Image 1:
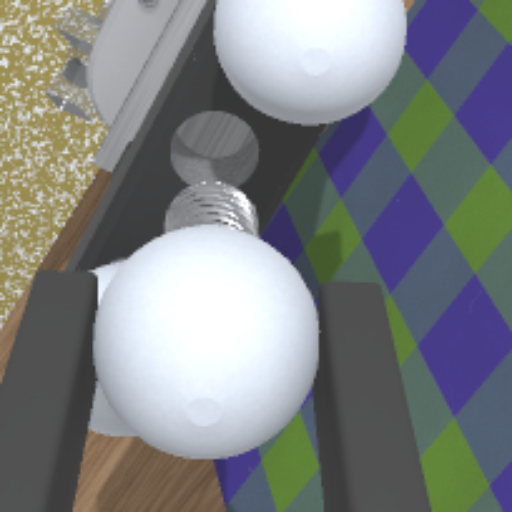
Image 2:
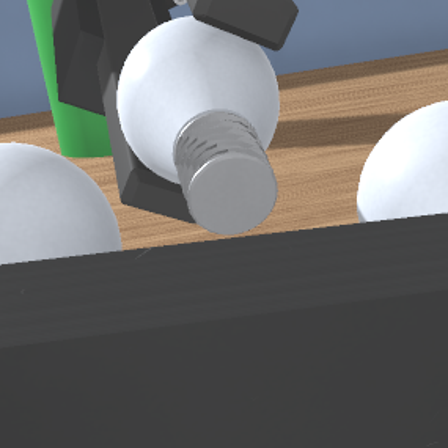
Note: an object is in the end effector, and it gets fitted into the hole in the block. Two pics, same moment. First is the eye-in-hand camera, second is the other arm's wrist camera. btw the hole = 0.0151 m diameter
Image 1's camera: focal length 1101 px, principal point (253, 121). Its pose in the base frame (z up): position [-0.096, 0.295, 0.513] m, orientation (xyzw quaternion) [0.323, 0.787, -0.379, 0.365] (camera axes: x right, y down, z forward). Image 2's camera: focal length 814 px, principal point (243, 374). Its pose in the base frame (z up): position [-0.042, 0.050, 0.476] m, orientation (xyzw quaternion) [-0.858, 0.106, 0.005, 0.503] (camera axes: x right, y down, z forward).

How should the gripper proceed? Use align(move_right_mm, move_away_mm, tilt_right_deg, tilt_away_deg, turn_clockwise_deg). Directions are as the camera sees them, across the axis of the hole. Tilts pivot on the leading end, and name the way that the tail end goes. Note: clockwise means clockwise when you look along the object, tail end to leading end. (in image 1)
align(0.0, 0.0, 0, 0, 0)
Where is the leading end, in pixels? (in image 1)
(211, 221)
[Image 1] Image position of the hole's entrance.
(214, 152)
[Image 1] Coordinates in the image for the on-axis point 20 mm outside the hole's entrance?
(212, 207)
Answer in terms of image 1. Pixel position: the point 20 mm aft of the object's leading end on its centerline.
(208, 293)
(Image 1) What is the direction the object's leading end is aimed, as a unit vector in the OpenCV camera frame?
[-0.02, -0.39, 0.92]
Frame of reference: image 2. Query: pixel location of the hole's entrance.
(271, 298)
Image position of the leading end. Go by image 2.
(233, 197)
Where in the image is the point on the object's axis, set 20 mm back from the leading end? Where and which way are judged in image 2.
(209, 133)
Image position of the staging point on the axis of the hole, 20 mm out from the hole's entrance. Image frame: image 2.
(239, 212)
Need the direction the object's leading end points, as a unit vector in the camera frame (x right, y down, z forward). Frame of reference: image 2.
[0.20, 0.68, -0.71]
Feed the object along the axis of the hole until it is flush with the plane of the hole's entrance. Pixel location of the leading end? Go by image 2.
(270, 299)
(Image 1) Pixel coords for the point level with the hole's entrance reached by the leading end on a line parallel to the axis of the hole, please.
(214, 152)
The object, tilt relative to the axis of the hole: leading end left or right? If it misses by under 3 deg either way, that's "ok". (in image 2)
ok
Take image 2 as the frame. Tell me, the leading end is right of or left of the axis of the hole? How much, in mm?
0.0 mm
